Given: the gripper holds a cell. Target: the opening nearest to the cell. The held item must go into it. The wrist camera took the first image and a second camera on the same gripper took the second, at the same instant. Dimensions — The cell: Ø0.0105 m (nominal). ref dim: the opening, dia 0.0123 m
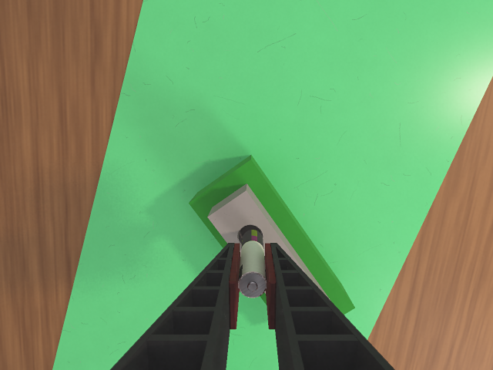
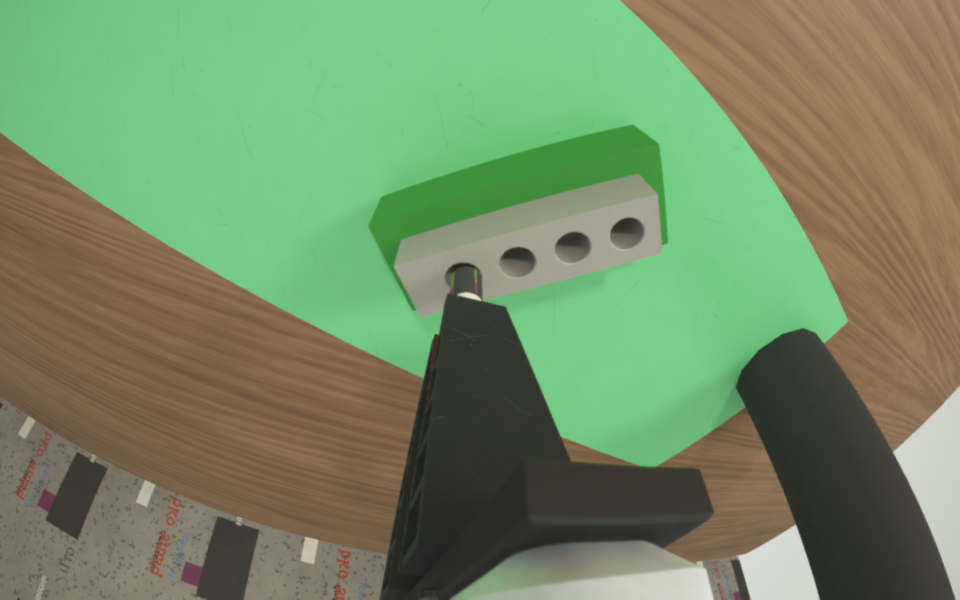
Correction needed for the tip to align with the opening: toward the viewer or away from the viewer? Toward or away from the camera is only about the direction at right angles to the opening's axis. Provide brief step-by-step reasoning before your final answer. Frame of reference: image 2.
Image 2: tip at (466, 278), opening at (463, 278)
Image 1: tip at (252, 239), opening at (250, 236)
Let g be the gap along the axis, d the offset away from image 2's camera, and s the offset to the right in image 2
s ≈ 1.1 mm
In image 2 it looks 0.1 mm out along the axis: 0.57 g + 0.82 d - 0.01 s = 0.1
In image 1 it looks 1.2 mm across the axis (right is positive): -0.96 d + 0.28 s = 1.2
Solving: g = 1.5 mm, d = -0.9 mm
=> Away

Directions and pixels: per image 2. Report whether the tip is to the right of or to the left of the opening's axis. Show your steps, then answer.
Tip at (466, 278), opening at (463, 278)
Gap along the axis ≈ 1.6 mm
Pushed straight in, it lands at (466, 275)
Its miss has a component of 3.2 px to the right
Scale that way ≈ 2.91 px/mm
Offset = 3.2 / 2.91 = 1.1 mm
=> Right
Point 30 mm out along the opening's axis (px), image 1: (249, 263)
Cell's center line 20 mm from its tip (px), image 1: (252, 256)
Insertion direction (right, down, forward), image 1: [0.00, -0.19, 0.98]
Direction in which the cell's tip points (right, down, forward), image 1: [0.00, -0.19, 0.98]
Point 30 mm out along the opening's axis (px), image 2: (462, 338)
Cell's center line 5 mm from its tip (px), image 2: (466, 287)
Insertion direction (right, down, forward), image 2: [-0.02, -0.62, 0.79]
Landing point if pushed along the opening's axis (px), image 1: (252, 238)

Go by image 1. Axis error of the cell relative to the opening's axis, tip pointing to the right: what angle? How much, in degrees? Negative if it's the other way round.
0

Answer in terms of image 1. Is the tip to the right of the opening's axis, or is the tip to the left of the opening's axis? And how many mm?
Right, 1.2 mm
